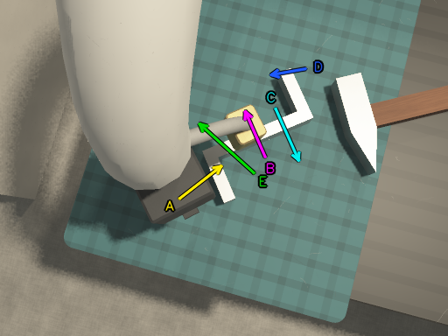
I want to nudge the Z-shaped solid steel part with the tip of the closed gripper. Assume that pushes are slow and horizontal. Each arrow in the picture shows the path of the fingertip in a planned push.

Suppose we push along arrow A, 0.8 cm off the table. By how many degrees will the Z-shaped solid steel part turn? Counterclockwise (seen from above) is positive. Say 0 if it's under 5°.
0

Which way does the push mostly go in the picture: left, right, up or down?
right
